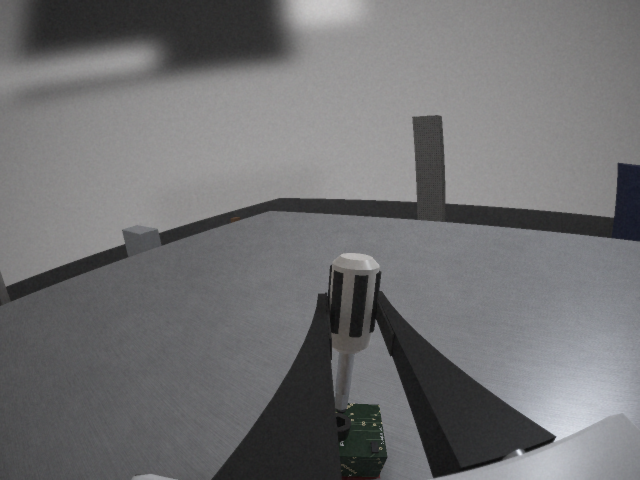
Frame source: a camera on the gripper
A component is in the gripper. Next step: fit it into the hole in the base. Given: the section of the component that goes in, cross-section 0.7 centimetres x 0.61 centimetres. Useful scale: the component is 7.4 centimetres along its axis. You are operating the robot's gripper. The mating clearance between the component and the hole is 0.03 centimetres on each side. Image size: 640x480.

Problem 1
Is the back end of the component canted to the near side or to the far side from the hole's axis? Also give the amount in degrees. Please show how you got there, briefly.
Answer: Tip at (340, 406)
50 mm back along its center line: (351, 313)
If it were straight, that would be at (357, 320)
The difference has a component of 6.8 px to the far side
At about 1.21 px/mm, that's 6.8 / 1.21 = 5.6 mm
Its back end leans asin(5.6 / 50) = 6° that way, so its tip points to the near side
Final answer: 6° to the far side

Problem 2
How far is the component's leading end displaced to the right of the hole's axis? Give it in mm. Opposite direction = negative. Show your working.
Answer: Tip at (340, 406), hole at (338, 421)
Gap along the axis ≈ 10.2 mm
Pushed straight in, it lands at (337, 419)
Its miss has a component of 1.4 px left
Scale that way ≈ 2.0 px/mm
Offset = 1.4 / 2.0 = 0.7 mm
Final answer: -0.7

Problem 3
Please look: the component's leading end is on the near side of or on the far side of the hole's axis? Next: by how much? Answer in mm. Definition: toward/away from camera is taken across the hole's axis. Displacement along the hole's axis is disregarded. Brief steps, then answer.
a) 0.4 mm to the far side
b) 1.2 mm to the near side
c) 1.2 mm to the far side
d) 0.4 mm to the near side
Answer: Tip at (340, 406), hole at (338, 421)
Gap along the axis ≈ 10.2 mm
Pushed straight in, it lands at (337, 419)
Its miss has a component of 1.8 px to the far side
Scale that way ≈ 1.44 px/mm
Offset = 1.8 / 1.44 = 1.2 mm
Final answer: c

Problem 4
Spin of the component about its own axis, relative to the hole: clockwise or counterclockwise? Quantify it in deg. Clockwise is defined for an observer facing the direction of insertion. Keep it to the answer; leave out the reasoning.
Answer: 3° counterclockwise

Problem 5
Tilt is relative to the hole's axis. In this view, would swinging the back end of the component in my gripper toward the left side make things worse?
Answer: Yes

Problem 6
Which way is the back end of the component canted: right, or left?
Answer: It's canted left.

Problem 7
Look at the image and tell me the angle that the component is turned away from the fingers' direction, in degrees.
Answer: 94
